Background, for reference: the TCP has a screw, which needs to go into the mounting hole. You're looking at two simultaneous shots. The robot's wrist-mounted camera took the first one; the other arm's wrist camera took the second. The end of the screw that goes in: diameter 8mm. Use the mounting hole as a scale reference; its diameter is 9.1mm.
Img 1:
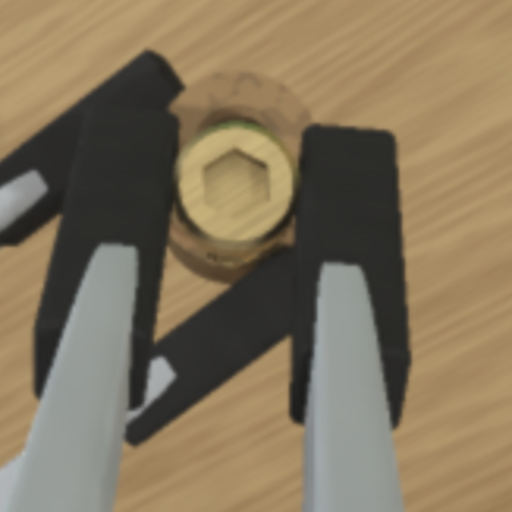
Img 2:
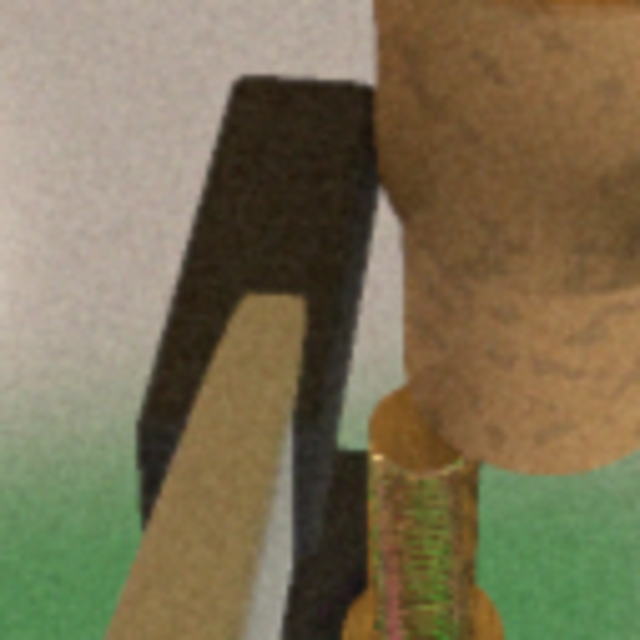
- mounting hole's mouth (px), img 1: (237, 150)
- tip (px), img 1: (231, 234)
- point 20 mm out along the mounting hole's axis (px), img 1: (240, 115)
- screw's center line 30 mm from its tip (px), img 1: (235, 194)
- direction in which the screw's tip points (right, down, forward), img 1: [-0.03, 0.23, 0.97]
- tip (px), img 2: (423, 426)
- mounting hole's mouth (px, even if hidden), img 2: (545, 354)
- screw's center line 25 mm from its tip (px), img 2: (423, 610)
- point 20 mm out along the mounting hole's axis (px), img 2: (534, 507)
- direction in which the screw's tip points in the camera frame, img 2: [0.04, -0.68, -0.73]
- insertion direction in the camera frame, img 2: [0.04, -0.68, -0.73]
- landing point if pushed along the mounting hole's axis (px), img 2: (423, 423)
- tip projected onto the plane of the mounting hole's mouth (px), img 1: (231, 234)
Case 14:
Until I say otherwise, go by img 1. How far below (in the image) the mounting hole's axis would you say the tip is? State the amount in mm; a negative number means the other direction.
10.2
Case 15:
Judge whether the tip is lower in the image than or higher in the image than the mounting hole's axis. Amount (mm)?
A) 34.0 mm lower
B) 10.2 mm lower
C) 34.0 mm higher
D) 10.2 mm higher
B
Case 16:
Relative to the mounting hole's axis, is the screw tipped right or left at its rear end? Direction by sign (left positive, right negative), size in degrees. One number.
0.0
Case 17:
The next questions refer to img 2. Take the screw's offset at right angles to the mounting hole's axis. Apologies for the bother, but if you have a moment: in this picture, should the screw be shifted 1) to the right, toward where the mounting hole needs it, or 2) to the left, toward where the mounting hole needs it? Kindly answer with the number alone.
1
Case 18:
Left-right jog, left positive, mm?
-8.2 mm
